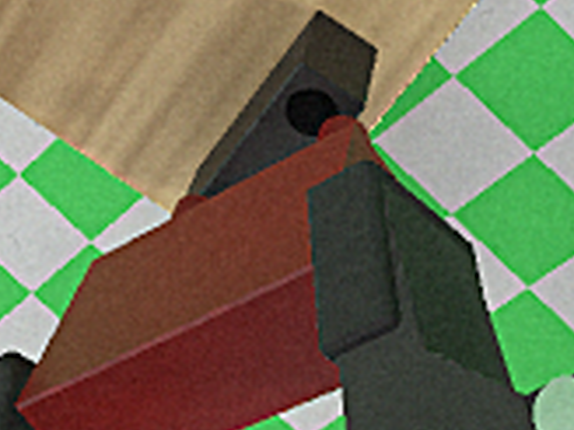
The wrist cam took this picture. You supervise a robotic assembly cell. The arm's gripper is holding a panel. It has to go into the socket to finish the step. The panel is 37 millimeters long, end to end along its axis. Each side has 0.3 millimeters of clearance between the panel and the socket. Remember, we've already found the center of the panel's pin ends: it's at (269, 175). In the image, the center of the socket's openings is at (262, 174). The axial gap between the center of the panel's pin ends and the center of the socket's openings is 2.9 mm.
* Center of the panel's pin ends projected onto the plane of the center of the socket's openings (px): (274, 163)
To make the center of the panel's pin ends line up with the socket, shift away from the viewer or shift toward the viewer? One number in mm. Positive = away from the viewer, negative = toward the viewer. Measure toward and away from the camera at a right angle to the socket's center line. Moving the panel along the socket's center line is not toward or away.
+2
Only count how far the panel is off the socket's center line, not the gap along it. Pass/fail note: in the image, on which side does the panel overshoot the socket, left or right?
Right
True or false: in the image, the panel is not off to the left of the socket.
True
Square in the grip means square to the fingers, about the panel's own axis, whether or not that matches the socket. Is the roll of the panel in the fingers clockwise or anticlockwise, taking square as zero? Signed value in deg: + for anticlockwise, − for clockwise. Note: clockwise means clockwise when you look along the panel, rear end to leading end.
-1
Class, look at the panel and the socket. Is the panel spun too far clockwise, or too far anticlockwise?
clockwise
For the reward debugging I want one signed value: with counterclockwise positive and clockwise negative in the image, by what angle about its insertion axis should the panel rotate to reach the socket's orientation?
21°
